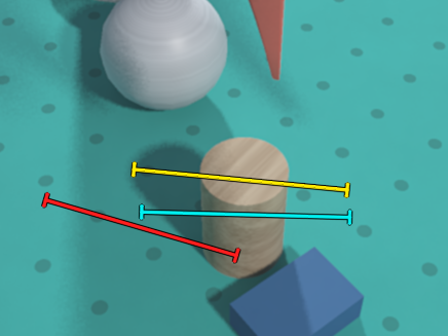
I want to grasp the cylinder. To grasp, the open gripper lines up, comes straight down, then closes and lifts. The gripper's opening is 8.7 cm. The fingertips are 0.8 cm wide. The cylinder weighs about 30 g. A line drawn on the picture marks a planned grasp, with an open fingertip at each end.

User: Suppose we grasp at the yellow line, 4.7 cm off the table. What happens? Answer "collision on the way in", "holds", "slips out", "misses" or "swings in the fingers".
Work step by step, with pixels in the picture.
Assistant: Open fingertips: (133, 169) and (347, 190)
Way in: clear.
The fingers overlap it by 0.4 cm from their tips.
Width at the pads: 3.5 cm
Once gripped, the pads press on it head-on.
Weight: about 30 g
Center of mass: (243, 209), 0.2 cm horizontally from the middle of where it's gripped
The pads can hold that.
Answer: holds
